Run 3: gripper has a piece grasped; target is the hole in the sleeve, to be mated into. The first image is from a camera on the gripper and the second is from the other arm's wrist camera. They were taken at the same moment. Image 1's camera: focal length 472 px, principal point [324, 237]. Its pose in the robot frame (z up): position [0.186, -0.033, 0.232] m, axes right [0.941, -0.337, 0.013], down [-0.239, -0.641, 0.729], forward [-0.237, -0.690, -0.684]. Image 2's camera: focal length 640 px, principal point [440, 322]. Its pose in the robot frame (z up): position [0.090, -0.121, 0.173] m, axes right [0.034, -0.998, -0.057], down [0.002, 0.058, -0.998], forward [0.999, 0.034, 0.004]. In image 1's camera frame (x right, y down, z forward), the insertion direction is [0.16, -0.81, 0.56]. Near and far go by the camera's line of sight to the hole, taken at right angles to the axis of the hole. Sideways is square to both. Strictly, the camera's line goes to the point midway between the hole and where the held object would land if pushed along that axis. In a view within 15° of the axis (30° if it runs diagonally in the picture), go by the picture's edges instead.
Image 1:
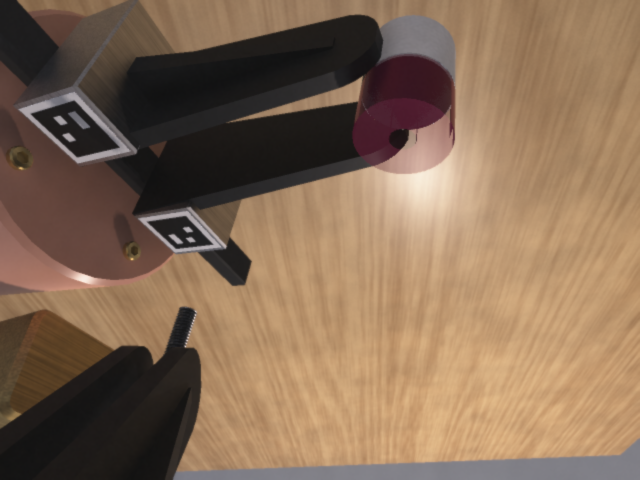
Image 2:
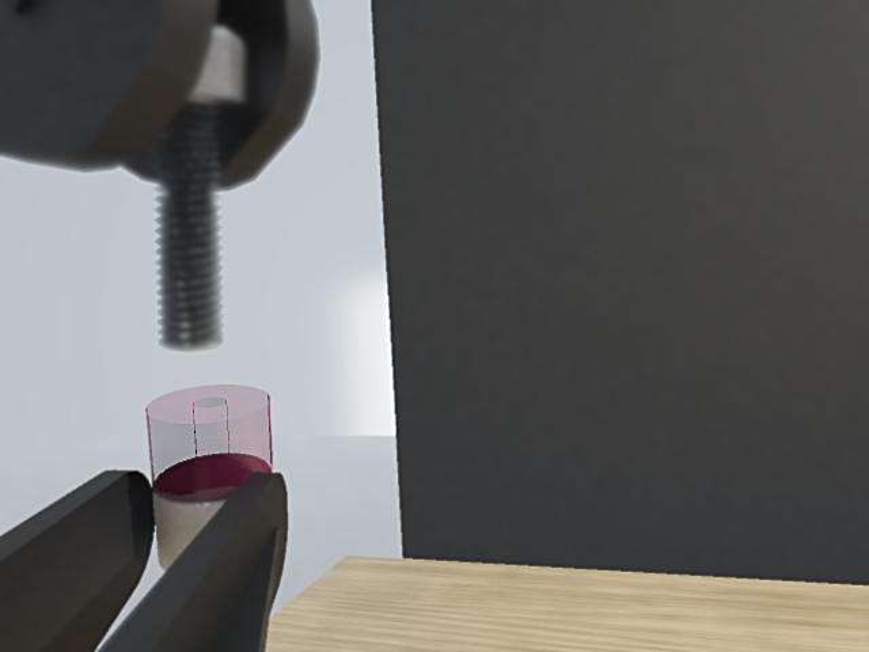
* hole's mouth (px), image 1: [402, 139]
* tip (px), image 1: [188, 310]
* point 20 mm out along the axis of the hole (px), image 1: [393, 233]
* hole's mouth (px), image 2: [209, 402]
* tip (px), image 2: [191, 343]
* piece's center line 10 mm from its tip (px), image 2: [187, 186]
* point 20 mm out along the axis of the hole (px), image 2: [201, 268]
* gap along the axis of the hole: 21.9 mm
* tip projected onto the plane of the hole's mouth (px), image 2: [211, 637]
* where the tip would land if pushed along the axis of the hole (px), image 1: [217, 228]
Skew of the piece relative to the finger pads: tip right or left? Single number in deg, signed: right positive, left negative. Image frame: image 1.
+7
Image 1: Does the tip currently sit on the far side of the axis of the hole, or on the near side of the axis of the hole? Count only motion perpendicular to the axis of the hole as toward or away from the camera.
far side
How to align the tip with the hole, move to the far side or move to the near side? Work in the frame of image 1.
near side
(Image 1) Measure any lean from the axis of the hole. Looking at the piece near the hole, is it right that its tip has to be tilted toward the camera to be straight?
No
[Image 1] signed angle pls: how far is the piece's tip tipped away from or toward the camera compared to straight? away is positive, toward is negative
-3°
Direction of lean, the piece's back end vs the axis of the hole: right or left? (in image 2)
right
